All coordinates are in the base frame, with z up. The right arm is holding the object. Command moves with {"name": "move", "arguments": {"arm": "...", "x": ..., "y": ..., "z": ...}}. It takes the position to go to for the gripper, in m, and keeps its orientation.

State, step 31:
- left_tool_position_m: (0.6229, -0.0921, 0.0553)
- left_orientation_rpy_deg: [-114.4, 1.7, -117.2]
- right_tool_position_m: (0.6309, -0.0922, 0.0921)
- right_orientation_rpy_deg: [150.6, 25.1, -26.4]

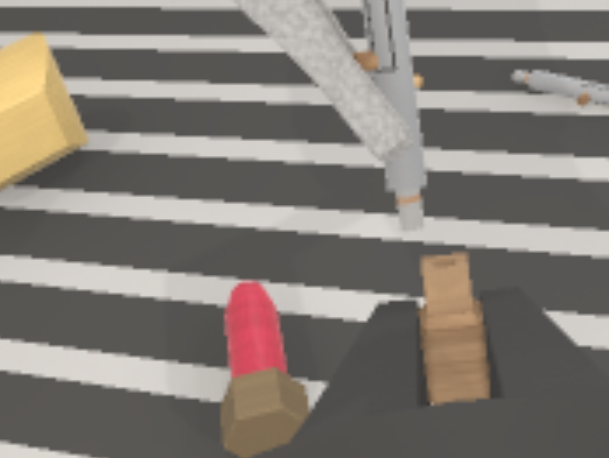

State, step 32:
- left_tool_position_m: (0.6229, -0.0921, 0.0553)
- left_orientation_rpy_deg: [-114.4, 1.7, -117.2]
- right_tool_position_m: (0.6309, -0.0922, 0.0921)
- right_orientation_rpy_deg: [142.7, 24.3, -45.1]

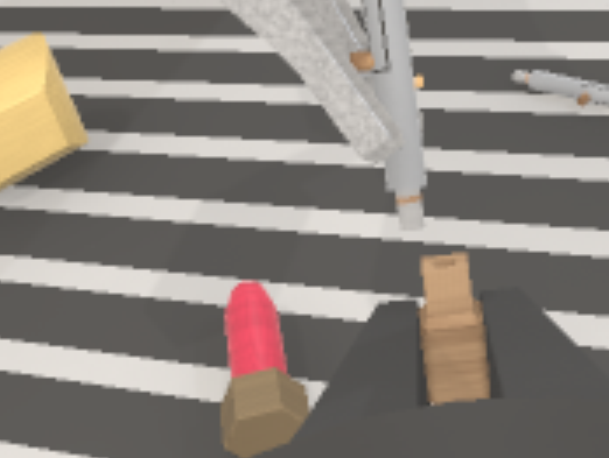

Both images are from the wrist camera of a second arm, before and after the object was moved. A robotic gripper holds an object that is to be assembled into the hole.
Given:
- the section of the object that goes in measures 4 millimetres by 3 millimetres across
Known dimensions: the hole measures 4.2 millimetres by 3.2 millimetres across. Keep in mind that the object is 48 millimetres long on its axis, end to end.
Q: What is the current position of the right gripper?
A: (0.6309, -0.0922, 0.0921)
